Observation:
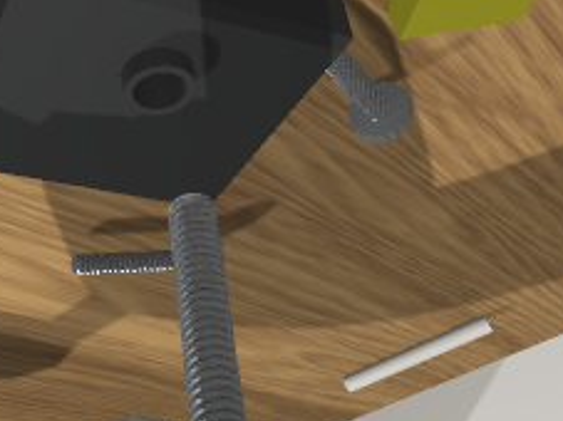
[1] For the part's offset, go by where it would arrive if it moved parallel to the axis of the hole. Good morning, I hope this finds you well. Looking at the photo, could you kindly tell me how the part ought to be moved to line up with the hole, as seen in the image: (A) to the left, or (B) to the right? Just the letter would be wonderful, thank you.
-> A

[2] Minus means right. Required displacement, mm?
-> 2 mm

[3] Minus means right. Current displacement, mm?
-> -2 mm

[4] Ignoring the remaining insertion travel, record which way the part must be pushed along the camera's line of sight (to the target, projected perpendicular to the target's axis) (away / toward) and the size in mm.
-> Away, 3 mm

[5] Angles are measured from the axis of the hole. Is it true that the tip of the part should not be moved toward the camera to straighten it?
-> No

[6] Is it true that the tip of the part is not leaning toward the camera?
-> Yes
